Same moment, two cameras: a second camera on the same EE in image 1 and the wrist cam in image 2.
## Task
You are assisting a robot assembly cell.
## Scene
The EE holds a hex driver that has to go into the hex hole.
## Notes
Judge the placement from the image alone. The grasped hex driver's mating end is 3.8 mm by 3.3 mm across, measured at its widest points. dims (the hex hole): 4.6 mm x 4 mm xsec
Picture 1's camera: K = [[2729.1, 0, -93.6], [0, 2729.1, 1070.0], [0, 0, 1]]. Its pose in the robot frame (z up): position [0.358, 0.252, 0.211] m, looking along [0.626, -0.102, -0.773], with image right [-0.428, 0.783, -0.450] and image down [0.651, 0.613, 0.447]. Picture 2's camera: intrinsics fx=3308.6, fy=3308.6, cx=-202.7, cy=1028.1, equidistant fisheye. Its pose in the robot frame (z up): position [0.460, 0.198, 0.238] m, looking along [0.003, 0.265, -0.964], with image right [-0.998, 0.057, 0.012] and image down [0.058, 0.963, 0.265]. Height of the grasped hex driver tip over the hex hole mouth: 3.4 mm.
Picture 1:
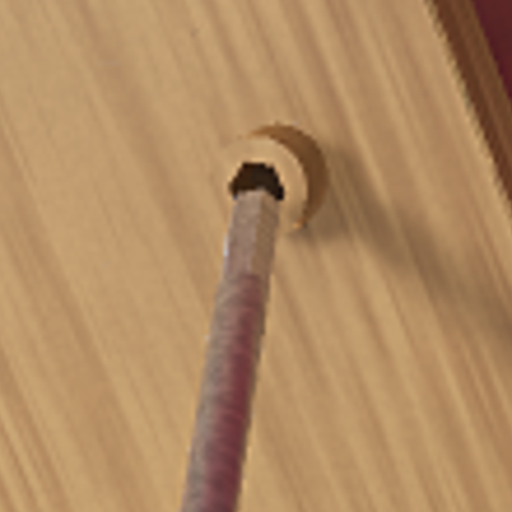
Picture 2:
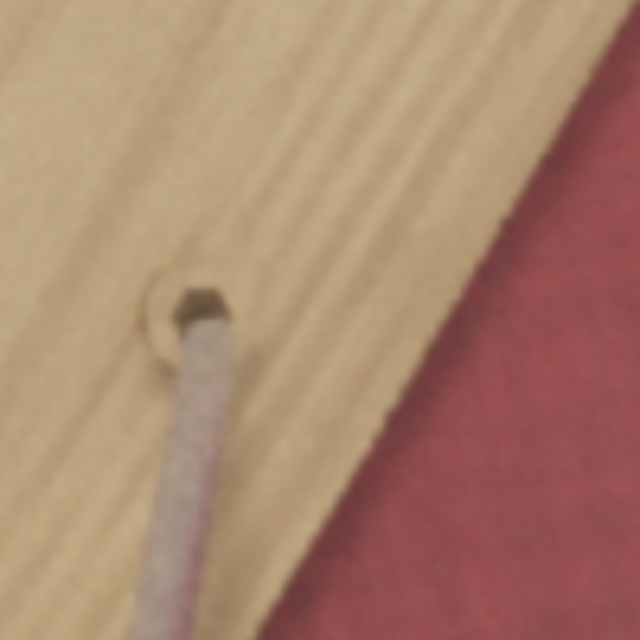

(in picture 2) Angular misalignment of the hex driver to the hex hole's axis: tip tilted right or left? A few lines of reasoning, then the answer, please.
Tip at (211, 340)
30 mm back along its center line: (169, 578)
If it were straight, that would be at (281, 371)
The difference has a component of 98.9 px left
At about 16.78 px/mm, that's 98.9 / 16.78 = 5.9 mm
Its back end leans asin(5.9 / 30) = 11° that way, so its tip points right
Final answer: Right

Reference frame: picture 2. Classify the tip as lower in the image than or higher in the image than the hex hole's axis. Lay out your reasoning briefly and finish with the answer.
Tip at (211, 340), hex hole at (202, 318)
Gap along the axis ≈ 3.4 mm
Pushed straight in, it lands at (204, 337)
Its miss has a component of 19.0 px down in the image
Scale that way ≈ 14.57 px/mm
Offset = 19.0 / 14.57 = 1.3 mm
Final answer: Lower

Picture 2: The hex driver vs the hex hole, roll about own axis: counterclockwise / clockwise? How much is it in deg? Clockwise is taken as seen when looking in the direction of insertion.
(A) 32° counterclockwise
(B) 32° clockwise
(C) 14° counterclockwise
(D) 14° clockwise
C

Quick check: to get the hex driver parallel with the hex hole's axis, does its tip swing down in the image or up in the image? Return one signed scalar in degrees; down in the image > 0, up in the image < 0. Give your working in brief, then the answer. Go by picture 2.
Tip at (211, 340)
30 mm back along its center line: (169, 578)
If it were straight, that would be at (281, 371)
The difference has a component of 214.4 px down in the image
At about 16.83 px/mm, that's 214.4 / 16.83 = 12.7 mm
Its back end leans asin(12.7 / 30) = 25° that way, so its tip points up in the image
Final answer: 25

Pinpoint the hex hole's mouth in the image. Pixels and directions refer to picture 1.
(256, 190)

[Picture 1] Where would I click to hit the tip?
(255, 208)

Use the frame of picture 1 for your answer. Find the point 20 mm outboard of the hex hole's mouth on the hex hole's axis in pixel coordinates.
(154, 248)

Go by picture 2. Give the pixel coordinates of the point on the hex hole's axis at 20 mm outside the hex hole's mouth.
(244, 335)

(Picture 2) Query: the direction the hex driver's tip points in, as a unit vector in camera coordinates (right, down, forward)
[0.19, -0.64, 0.74]

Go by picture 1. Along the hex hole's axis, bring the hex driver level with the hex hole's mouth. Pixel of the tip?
(271, 199)

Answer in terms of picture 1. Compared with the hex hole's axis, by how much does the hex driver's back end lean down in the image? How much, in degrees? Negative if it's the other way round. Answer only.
28
